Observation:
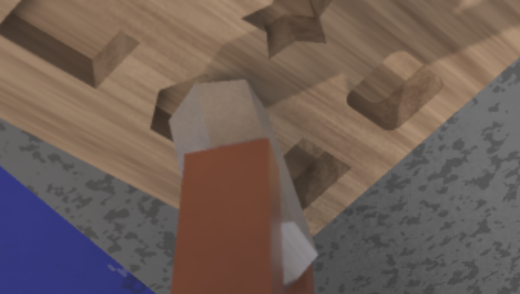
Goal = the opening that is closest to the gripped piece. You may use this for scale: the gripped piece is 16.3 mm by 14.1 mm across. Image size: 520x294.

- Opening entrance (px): [195, 112]
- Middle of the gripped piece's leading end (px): [218, 115]
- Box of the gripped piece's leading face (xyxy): [171, 79, 264, 150]
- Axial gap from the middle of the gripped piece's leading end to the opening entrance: 6.2 mm
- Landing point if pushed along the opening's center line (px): [212, 92]
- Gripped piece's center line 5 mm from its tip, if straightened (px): [224, 135]

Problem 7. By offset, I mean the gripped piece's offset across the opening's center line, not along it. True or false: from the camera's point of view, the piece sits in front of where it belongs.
True

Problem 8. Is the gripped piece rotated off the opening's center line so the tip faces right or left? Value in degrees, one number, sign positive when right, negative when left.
0

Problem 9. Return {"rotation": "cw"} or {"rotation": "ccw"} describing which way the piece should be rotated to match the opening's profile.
{"rotation": "ccw"}

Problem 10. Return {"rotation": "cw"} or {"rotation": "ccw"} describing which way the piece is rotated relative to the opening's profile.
{"rotation": "cw"}
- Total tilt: 0°
